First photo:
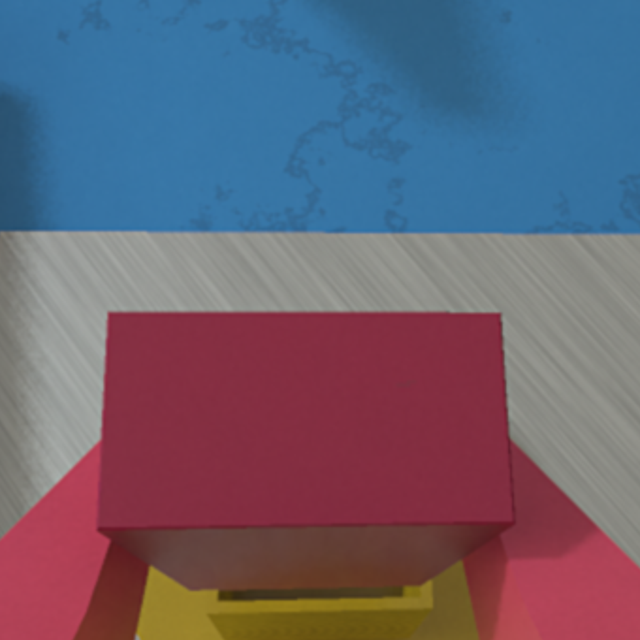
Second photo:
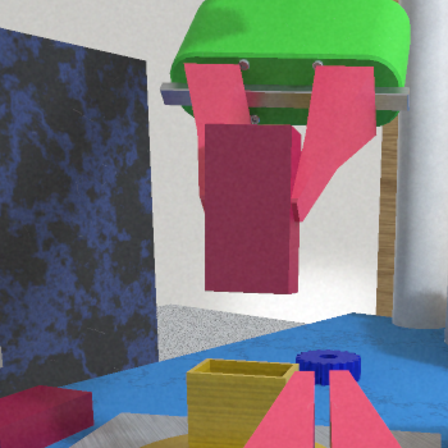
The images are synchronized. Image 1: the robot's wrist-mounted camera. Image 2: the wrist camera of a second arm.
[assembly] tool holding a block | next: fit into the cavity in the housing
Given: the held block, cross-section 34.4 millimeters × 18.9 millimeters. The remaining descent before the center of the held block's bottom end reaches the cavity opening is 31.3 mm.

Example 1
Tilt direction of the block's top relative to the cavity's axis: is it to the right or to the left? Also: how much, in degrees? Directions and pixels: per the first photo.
Right, 1°

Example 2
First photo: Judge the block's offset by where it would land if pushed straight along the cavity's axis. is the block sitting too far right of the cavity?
no

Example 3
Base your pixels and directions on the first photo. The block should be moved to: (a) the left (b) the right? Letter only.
b

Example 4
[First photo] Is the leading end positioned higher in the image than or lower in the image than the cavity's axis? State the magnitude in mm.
Lower, 4.8 mm

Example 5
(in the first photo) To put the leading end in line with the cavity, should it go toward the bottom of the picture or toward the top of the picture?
Up

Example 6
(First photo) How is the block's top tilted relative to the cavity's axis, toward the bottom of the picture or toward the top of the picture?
Down

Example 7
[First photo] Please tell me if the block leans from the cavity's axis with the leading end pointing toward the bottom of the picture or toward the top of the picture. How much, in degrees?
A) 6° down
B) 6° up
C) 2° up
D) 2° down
B
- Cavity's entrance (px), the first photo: (319, 541)
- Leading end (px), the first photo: (306, 525)
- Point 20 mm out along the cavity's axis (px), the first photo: (320, 513)
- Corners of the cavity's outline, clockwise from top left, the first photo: (220, 487), (415, 484), (421, 597), (217, 601)
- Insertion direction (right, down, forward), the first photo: [-0.06, 0.36, 0.93]
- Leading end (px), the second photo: (252, 292)
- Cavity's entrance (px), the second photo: (244, 368)
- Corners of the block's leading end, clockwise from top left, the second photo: (204, 291), (219, 289), (298, 293), (288, 294)
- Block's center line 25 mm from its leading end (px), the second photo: (253, 230)
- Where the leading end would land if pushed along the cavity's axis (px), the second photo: (253, 365)
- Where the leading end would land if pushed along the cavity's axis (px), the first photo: (306, 566)
